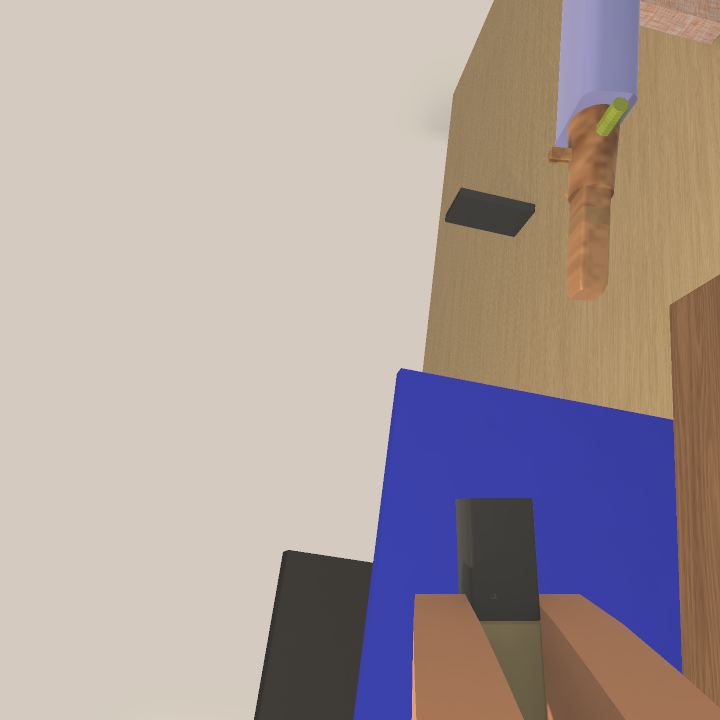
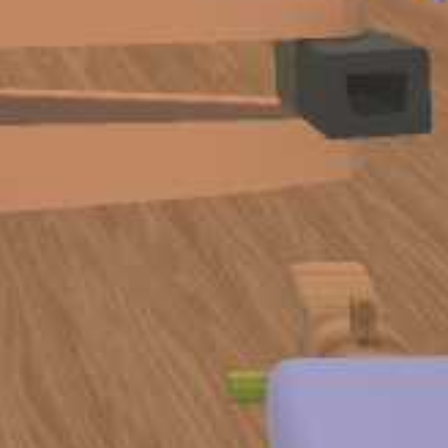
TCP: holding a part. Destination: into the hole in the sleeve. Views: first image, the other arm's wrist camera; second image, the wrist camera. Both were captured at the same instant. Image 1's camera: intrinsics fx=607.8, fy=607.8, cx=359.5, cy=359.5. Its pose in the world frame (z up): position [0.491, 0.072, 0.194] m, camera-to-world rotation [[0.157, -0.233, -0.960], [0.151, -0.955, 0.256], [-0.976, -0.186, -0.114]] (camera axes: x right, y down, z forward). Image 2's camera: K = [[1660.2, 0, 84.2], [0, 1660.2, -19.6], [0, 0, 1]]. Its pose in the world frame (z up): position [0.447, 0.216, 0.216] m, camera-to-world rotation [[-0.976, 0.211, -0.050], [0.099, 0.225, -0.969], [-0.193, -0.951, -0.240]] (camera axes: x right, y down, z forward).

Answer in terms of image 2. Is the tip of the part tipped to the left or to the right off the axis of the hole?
right
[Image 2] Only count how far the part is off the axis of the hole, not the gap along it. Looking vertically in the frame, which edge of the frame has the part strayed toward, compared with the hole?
The bottom edge
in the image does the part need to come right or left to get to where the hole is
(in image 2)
right
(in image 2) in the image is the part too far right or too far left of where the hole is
too far left
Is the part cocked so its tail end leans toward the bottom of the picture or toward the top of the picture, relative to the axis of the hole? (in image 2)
down
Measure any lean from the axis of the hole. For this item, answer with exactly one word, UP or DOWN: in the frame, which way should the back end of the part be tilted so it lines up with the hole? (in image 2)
UP
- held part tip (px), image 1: (586, 295)
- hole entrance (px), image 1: (491, 498)
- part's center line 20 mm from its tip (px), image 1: (592, 138)
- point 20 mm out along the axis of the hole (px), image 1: (484, 343)
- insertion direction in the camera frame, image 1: [0.00, 0.97, -0.24]
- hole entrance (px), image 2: (377, 93)
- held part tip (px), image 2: (325, 280)
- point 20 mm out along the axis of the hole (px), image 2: (440, 131)
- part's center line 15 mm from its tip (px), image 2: (356, 360)
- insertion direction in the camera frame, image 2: [-0.07, -0.08, 0.99]
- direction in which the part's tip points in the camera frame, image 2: [0.01, -0.18, 0.98]
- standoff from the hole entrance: 23.1 mm
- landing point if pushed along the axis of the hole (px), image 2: (270, 213)
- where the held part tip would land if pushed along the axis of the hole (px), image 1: (605, 497)
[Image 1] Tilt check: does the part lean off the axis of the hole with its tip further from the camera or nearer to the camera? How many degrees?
3° further
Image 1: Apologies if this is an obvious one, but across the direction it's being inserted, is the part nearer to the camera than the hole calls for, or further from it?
nearer
